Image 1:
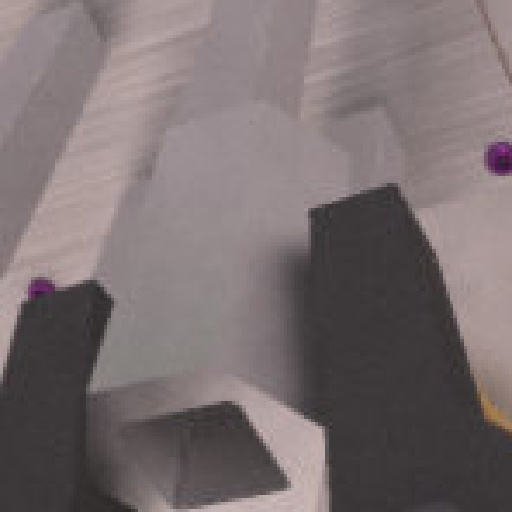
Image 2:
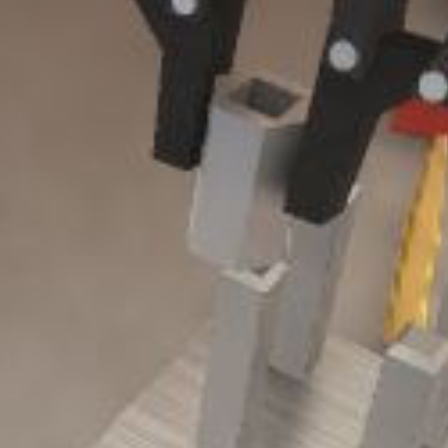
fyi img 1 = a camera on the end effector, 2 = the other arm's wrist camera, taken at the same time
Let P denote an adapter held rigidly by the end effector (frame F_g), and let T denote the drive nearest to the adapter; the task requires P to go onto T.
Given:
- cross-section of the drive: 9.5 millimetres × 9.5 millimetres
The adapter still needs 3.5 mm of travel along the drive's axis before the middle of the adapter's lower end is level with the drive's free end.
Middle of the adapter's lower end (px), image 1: [254, 181]
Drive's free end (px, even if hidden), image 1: [221, 183]
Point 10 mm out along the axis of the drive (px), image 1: [204, 247]
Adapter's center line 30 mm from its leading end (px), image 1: [205, 444]
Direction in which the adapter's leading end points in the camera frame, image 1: [0.12, -0.55, 0.83]
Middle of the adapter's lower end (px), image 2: [234, 241]
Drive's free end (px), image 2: [256, 262]
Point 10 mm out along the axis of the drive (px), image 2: [263, 220]
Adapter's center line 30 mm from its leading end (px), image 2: [263, 103]
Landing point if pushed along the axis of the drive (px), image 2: [231, 255]
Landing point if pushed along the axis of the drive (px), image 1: [258, 160]
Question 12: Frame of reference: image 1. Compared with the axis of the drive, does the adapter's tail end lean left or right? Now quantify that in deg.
Right, 1°
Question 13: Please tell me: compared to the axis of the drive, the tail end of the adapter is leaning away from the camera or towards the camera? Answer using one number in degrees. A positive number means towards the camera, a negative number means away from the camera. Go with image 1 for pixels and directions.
-3
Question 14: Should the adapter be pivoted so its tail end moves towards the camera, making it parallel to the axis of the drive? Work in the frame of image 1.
Yes
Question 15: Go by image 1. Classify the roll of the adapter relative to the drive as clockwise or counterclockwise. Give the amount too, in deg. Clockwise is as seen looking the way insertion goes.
0°
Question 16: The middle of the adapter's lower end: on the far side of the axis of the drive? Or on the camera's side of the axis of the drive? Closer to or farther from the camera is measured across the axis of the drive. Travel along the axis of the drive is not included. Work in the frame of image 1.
Camera's side
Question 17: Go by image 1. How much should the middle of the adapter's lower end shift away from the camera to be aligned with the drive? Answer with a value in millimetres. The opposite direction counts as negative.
4
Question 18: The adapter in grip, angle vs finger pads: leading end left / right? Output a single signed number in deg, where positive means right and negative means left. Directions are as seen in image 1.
4
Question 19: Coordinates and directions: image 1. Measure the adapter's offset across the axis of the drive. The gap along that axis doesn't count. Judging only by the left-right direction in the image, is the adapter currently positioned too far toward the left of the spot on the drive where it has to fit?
No
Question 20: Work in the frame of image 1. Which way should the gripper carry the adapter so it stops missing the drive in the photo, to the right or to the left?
It should carry it to the left.
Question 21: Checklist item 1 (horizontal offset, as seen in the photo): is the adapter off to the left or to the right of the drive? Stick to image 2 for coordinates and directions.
Left
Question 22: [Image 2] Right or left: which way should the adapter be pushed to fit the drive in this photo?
It should be pushed to the right.
